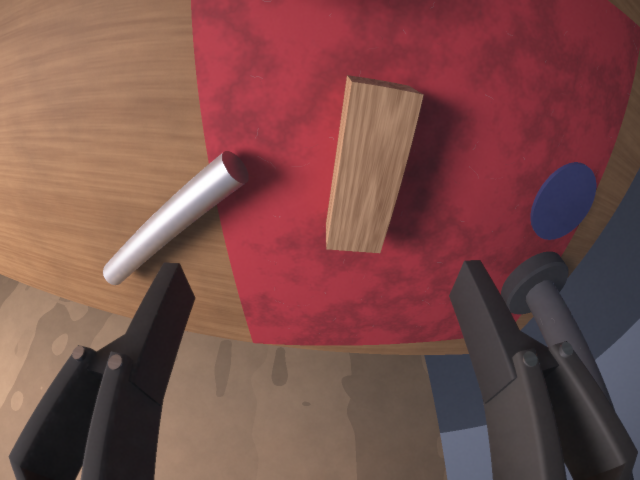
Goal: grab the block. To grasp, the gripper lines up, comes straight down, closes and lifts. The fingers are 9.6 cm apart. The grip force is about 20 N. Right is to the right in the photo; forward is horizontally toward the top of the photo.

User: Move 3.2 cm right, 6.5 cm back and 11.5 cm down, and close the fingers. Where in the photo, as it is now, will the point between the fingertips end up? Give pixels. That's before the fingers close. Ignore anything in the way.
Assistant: [361, 229]

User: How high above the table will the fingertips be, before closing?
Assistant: 0.8 cm

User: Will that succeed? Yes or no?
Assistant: Yes

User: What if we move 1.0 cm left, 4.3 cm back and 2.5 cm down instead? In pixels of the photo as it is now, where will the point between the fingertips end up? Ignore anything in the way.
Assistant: [300, 303]

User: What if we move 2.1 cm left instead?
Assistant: [259, 283]

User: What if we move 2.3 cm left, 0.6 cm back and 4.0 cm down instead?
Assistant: [270, 225]

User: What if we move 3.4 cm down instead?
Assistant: [321, 223]
